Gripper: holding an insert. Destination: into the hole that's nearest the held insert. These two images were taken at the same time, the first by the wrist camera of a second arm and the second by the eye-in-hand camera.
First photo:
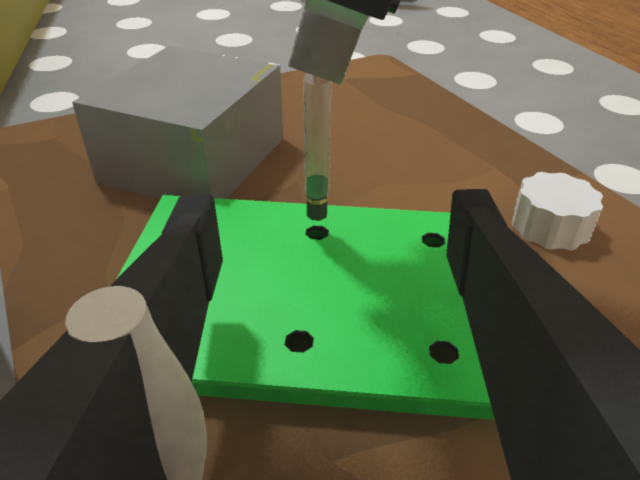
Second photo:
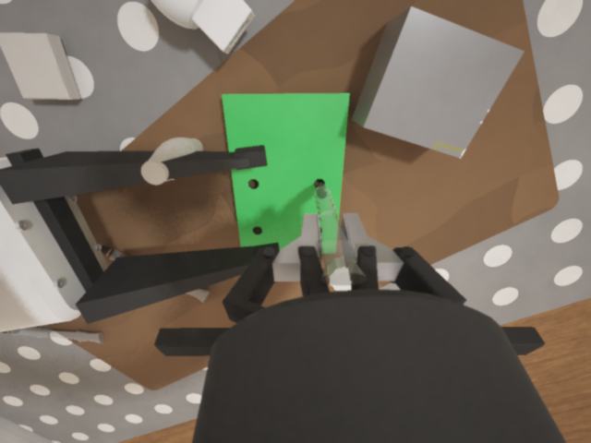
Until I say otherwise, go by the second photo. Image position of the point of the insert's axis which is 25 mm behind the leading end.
[324, 202]
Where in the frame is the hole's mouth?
[319, 183]
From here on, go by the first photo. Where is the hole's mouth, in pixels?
[317, 232]
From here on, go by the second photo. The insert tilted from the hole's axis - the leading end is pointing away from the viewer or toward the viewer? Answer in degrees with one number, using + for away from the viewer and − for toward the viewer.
0
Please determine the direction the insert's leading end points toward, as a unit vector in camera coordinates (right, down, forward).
[0.00, -0.49, 0.87]
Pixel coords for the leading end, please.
[320, 187]
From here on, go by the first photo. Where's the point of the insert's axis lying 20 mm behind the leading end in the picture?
[317, 156]
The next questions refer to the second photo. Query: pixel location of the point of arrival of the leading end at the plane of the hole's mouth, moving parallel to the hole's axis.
[319, 183]
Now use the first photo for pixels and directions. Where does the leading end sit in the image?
[317, 214]
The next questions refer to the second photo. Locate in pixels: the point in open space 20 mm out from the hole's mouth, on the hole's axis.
[322, 194]
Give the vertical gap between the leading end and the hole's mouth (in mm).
6.6
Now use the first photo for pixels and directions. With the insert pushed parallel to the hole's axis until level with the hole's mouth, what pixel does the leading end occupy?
[317, 232]
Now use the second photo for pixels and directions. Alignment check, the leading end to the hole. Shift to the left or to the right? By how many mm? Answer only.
0.0 mm
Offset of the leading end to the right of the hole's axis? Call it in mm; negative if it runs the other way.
0.0
